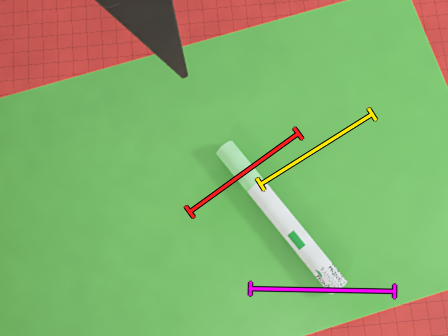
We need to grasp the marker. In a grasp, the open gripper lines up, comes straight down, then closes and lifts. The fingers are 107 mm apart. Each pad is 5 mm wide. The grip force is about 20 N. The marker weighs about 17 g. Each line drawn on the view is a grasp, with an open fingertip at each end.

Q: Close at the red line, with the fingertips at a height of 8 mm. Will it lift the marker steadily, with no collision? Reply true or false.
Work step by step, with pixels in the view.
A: Open fingertips: (189, 211) and (298, 133)
Way in: clear.
The fingers overlap it by 8 mm from their tips.
Width at the pads: 15 mm
Once gripped, the pads press on it about 5° from head-on.
Weight: about 17 g
Center of mass: (279, 215), 44 mm horizontally from the middle of where it's gripped
The pads can hold that.
Answer: true
